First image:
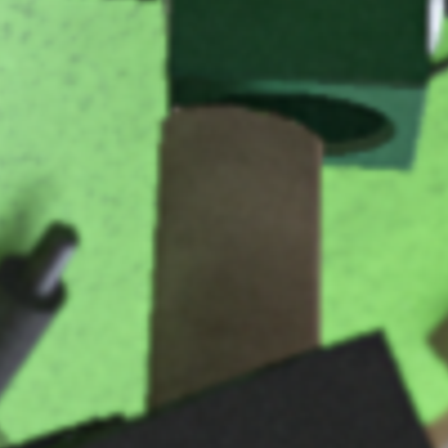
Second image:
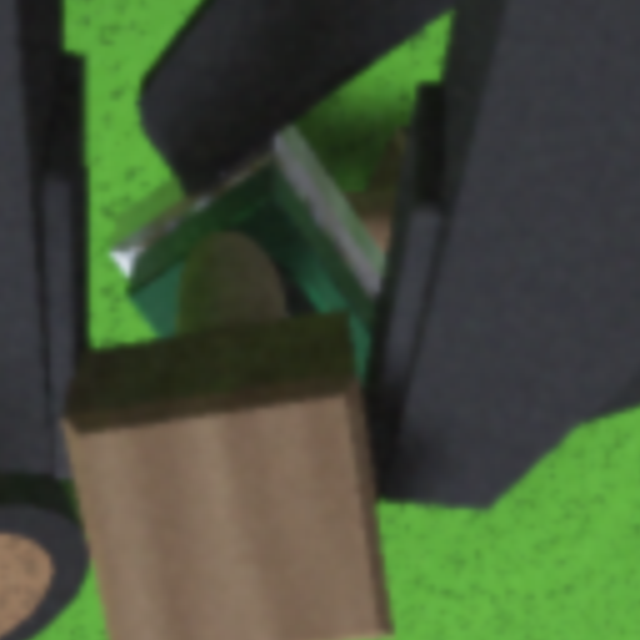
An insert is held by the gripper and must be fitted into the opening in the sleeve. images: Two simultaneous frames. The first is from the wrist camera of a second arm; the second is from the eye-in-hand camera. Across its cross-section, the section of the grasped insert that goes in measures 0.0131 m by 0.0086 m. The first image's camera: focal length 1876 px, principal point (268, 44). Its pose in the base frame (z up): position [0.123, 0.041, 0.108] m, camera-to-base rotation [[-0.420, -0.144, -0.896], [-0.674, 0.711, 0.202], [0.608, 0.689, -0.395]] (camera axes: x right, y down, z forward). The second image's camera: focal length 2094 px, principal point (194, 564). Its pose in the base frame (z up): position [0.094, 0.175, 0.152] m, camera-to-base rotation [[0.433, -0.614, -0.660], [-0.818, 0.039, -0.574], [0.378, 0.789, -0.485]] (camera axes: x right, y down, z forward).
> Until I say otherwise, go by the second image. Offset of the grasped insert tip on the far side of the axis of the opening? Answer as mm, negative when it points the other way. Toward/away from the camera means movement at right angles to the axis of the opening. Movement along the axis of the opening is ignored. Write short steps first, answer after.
The second image: tip at (232, 307), opening at (266, 338)
The first image: tip at (241, 131), opening at (294, 125)
Let g be the gap along the axis, d the offset away from the second image's camera, and s the offset to the right in the second image
s ≈ -2.9 mm
In the second image it looks -2.5 mm out along the axis: 0.31 g + 0.95 d + 0.03 s = -2.5
In the first image it looks 0.7 mm out along the axis: 0.9 g + 0.27 d - 0.36 s = 0.7
Solving: g = 0.4 mm, d = -2.7 mm
Answer: -2.7
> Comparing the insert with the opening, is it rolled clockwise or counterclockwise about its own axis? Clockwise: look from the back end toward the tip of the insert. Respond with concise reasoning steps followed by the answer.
Across its tip, its midline runs from (186, 314) to (277, 299)
Matched to the opening, that would run from (194, 332) to (270, 281)
So it's rolled about 26° clockwise
Answer: Clockwise
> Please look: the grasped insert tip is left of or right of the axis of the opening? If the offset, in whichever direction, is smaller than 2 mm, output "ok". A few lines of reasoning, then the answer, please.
Tip at (232, 307), opening at (266, 338)
Gap along the axis ≈ 0.4 mm
Pushed straight in, it lands at (232, 305)
Its miss has a component of 35.5 px left
Scale that way ≈ 12.39 px/mm
Offset = 35.5 / 12.39 = 2.9 mm
Answer: Left
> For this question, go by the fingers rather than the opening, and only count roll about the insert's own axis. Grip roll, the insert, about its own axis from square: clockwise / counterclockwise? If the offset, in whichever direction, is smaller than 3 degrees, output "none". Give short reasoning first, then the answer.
Across its tip, its midline runs from (186, 314) to (277, 299)
Square in the fingers, that would run from (186, 303) to (278, 310)
So it's rolled about 14° counterclockwise
Answer: Counterclockwise
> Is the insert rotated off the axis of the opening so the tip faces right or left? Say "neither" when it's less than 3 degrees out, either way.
neither
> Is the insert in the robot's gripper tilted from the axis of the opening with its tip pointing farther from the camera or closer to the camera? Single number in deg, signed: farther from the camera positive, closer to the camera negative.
-2
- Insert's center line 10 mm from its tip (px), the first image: (238, 255)
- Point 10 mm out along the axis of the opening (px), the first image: (286, 249)
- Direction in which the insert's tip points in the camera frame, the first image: [0.02, -0.88, 0.48]
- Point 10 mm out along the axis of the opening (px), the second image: (266, 380)
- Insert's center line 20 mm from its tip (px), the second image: (232, 402)
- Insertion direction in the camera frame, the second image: [0.03, -0.41, 0.91]
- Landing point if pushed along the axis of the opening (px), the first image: (242, 126)
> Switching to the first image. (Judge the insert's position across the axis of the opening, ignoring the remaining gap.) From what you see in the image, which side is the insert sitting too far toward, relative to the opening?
The left
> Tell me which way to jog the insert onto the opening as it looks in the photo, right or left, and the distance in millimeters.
Right, 3.9 millimeters
